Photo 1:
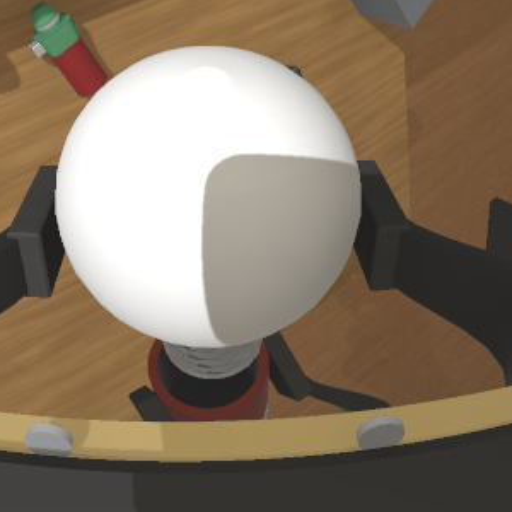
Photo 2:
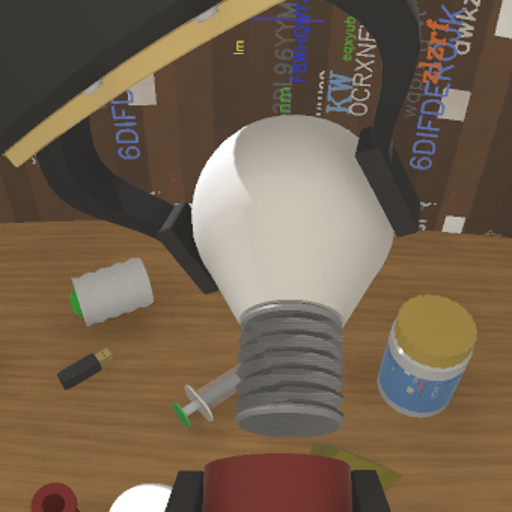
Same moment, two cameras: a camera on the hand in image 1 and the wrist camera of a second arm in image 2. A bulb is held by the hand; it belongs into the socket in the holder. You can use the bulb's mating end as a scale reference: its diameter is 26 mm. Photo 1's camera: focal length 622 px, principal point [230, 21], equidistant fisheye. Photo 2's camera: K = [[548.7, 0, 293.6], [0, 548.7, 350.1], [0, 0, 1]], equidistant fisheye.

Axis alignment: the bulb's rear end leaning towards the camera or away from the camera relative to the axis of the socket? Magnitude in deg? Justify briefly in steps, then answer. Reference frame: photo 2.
Leading end at [289, 426]
50 mm back along its center line: [293, 242]
If it were straight, that would be at [287, 246]
The difference has a component of 4.5 px towards the camera
At about 2.16 px/mm, that's 4.5 / 2.16 = 2.1 mm
Its rear end leans asin(2.1 / 50) = 2° that way, so its leading end points away from the camera
Final answer: 2 degrees towards
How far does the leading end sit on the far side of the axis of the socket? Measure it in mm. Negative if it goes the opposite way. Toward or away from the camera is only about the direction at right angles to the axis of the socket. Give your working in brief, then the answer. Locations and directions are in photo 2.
Photo 2: leading end at [289, 426], socket at [277, 470]
Photo 1: leading end at [211, 337], socket at [207, 362]
Let g be the gap along the axis, d the offset away from photo 2's camera, and s the offset to the right in photo 2
s ≈ 2.8 mm
In photo 2 it looks 10.2 mm out along the axis: 0.98 g - 0.21 d = 10.2
In photo 1 it looks 6.6 mm out along the axis: 0.42 g + 0.82 d + 0.39 s = 6.6
Solving: g = 10.7 mm, d = 1.2 mm
Final answer: +1.2
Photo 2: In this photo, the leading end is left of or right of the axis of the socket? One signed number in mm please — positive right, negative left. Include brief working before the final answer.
Leading end at [289, 426], socket at [277, 470]
Gap along the axis ≈ 10.7 mm
Pushed straight in, it lands at [290, 471]
Its miss has a component of 12.7 px right
Scale that way ≈ 4.48 px/mm
Offset = 12.7 / 4.48 = 2.8 mm
Final answer: +2.8
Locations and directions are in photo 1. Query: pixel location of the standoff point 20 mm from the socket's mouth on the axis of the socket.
[202, 329]
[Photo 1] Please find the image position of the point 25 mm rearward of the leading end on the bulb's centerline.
[210, 289]
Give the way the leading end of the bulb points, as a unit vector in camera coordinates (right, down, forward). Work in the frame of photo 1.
[-0.01, 0.82, 0.57]
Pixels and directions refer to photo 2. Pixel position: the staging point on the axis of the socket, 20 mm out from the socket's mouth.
[276, 386]
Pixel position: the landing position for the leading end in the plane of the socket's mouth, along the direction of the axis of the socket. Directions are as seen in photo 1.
[214, 354]
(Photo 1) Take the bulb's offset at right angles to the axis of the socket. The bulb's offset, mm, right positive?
2.0 mm
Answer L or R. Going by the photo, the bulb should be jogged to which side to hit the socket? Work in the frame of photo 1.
L
